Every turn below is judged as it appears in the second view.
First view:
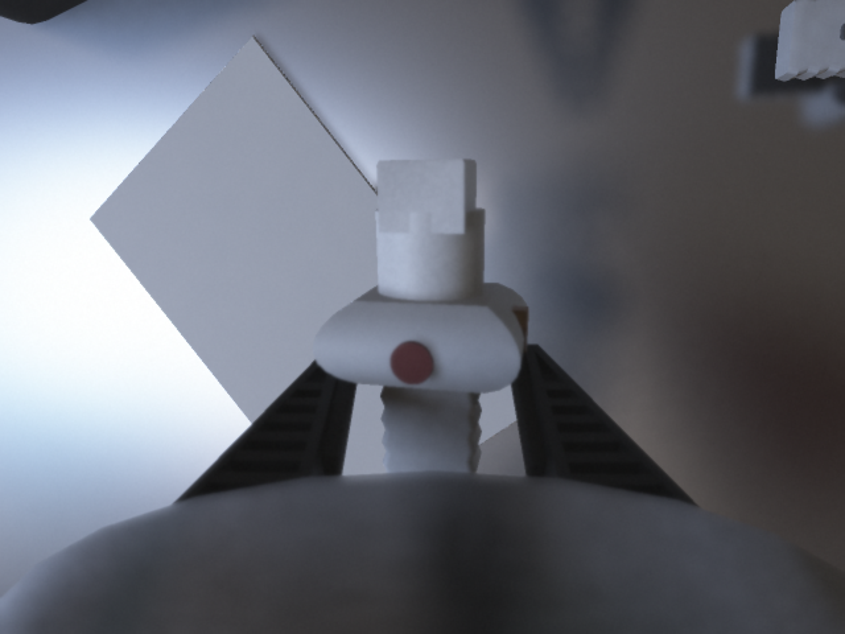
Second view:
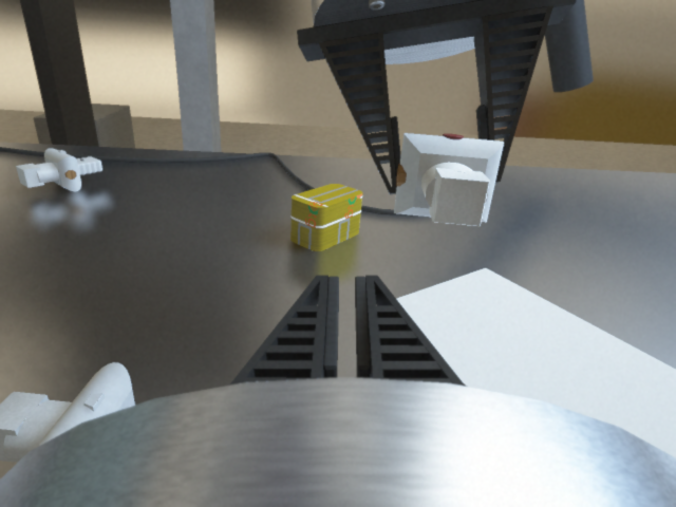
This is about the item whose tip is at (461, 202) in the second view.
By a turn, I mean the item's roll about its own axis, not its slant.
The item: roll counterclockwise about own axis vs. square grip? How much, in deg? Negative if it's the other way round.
-12
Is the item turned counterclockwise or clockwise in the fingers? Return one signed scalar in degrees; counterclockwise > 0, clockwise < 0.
-12
